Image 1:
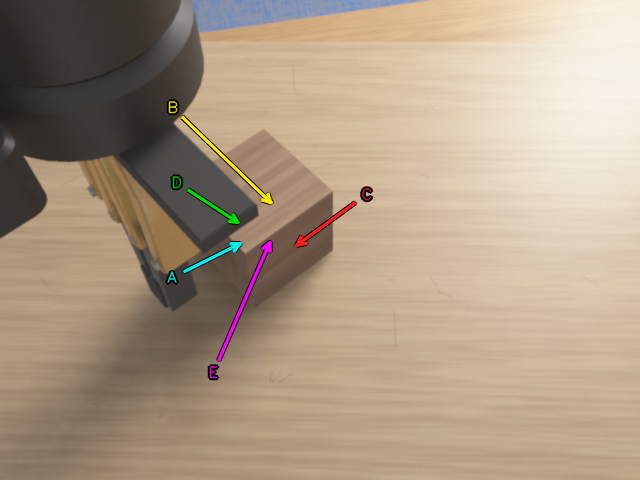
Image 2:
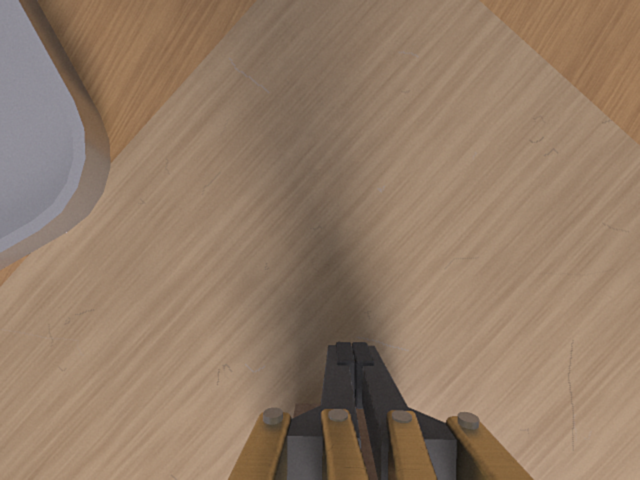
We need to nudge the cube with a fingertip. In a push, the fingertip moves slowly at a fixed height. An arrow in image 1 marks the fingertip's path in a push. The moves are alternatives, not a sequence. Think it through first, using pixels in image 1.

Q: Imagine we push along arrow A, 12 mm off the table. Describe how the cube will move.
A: Center of mass: (259, 218)
Path: (184, 271) to (239, 243)
The line of the push goes through the center of mass.
That leaves almost no lever to turn it.
Answer: It slides along with almost no turn.

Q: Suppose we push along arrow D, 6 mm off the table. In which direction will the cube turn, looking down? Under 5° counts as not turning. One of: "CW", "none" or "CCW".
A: Center of mass: (259, 218)
Path: (188, 190) to (237, 222)
The line of the push goes through the center of mass.
That leaves almost no lever to turn it.
Answer: none
